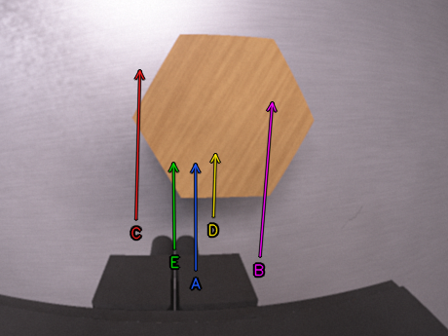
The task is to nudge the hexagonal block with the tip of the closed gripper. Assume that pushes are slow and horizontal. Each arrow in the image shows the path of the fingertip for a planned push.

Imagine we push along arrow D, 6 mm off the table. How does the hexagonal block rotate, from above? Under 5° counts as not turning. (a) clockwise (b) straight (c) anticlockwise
b

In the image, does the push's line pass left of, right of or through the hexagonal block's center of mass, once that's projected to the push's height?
Through it

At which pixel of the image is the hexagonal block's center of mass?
[221, 115]

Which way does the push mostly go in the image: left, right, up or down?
up
